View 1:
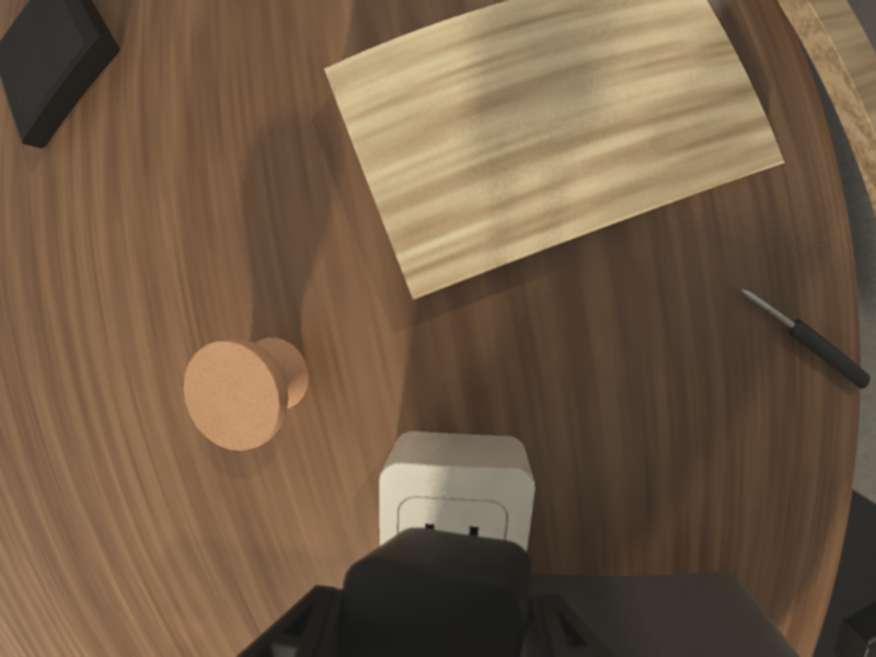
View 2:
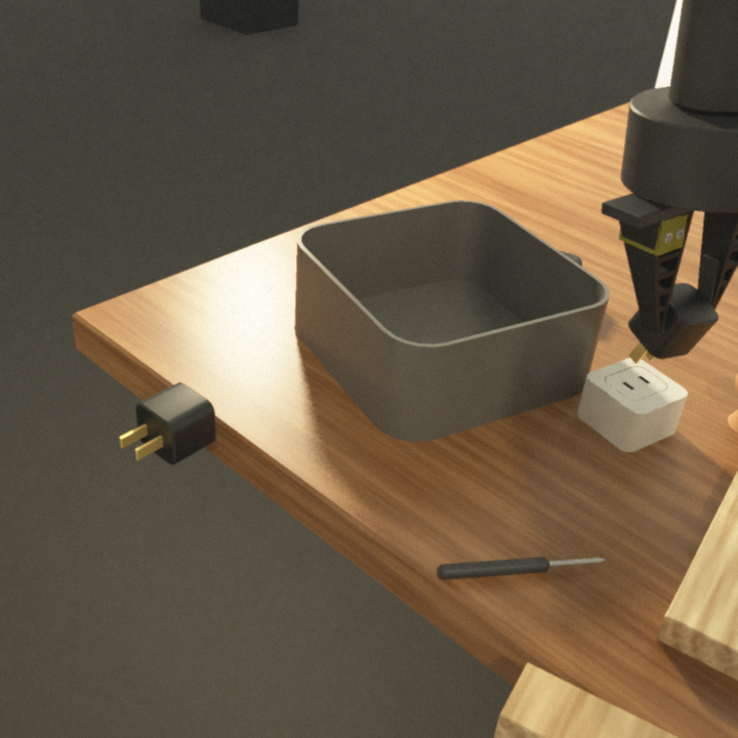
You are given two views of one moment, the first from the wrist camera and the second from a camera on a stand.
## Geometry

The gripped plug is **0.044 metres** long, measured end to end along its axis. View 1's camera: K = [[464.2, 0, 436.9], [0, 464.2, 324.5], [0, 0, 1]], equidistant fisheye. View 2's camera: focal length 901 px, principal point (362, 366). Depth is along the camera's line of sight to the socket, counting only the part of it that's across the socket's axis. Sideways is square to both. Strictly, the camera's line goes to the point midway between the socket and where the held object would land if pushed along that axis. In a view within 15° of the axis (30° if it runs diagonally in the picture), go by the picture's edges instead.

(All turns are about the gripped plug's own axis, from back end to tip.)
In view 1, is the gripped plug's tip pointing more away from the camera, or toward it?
away

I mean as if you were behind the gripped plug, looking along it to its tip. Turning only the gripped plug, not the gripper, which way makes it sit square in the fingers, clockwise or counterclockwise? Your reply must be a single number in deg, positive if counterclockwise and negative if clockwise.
5
